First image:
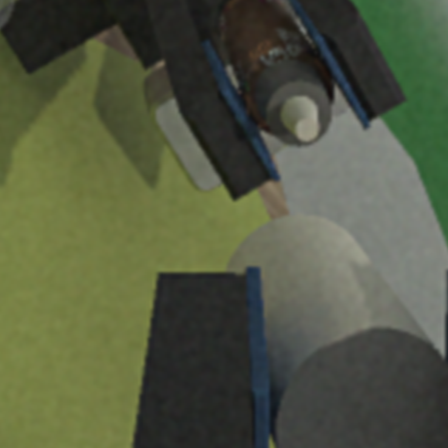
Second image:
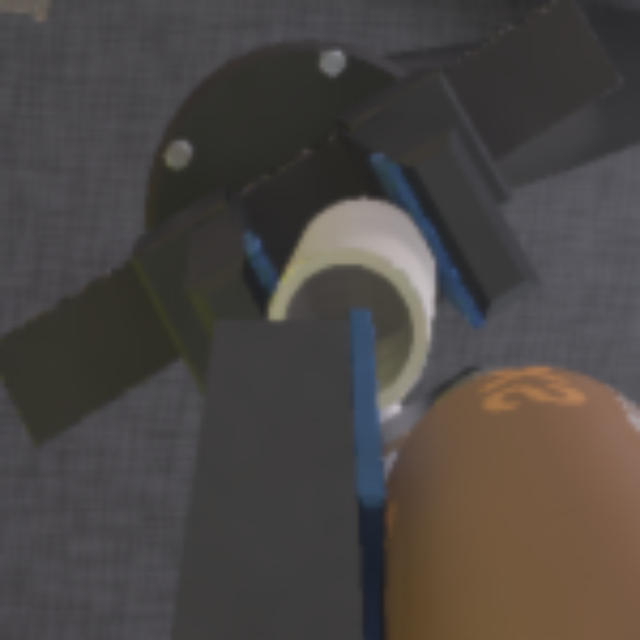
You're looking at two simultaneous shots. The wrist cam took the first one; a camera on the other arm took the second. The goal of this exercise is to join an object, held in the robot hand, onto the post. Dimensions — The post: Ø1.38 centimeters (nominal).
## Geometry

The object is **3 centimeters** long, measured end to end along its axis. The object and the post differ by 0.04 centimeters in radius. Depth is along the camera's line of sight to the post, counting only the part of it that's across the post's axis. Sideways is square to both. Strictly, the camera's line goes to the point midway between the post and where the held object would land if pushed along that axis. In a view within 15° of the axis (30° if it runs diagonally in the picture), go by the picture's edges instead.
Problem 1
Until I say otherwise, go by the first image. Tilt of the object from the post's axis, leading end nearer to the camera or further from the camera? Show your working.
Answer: If it were straight, the object would be seen about 24° from end-on
It's seen about 27° from end-on
Its tail end leans 27 - 24 = 3° further from the camera, so its leading end points nearer to the camera
Final answer: Nearer
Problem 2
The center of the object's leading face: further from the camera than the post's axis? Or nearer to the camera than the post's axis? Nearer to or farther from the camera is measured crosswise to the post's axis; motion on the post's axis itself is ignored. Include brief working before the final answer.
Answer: Leading end at [295, 289], post at [307, 129]
Gap along the axis ≈ 69.9 mm
Pushed straight on, it lands at [245, 127]
Its miss has a component of 26.0 px nearer to the camera
Scale that way ≈ 5.51 px/mm
Offset = 26.0 / 5.51 = 4.7 mm
Final answer: Nearer
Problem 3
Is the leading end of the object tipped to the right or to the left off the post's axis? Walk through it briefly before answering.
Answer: Leading end at [295, 289]
30 mm back along its center line: [370, 422]
If it were straight, that would be at [336, 422]
The difference has a component of 31.0 px to the right
At about 10.67 px/mm, that's 31.0 / 10.67 = 2.9 mm
Its tail end leans asin(2.9 / 30) = 6° that way, so its leading end points to the left
Final answer: Left
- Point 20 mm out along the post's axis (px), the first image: [324, 164]
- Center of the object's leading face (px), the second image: [347, 332]
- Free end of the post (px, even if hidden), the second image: [492, 425]
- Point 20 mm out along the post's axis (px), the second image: [469, 368]
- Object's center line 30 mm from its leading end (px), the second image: [364, 273]
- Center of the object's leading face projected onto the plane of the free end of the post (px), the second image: [364, 514]
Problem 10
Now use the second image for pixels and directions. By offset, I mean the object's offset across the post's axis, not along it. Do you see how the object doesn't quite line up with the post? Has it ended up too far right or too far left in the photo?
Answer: It's ended up too far left.
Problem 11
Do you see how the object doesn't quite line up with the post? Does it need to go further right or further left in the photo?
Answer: It needs to go further right.
